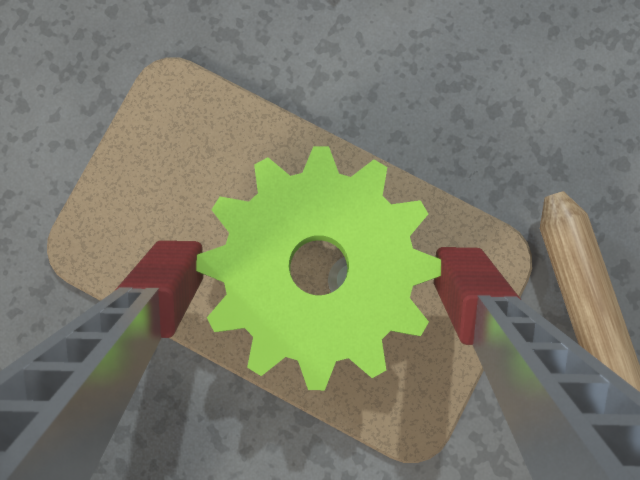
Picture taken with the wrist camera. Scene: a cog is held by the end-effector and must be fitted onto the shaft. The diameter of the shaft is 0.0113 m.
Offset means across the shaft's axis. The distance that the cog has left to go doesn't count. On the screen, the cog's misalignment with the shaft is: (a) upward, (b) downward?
(a) upward

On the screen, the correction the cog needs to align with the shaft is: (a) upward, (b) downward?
(b) downward

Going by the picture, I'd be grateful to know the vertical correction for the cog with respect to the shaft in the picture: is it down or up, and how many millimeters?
Down, 2.4 mm

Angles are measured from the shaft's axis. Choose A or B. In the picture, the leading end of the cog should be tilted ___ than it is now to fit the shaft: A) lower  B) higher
B

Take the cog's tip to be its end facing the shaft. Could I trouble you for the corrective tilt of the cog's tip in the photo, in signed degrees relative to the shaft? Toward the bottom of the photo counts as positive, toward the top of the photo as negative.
-3°

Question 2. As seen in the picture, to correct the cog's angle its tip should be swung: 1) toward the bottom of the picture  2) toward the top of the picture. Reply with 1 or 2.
2

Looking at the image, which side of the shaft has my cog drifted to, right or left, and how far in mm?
Left, 7.7 mm
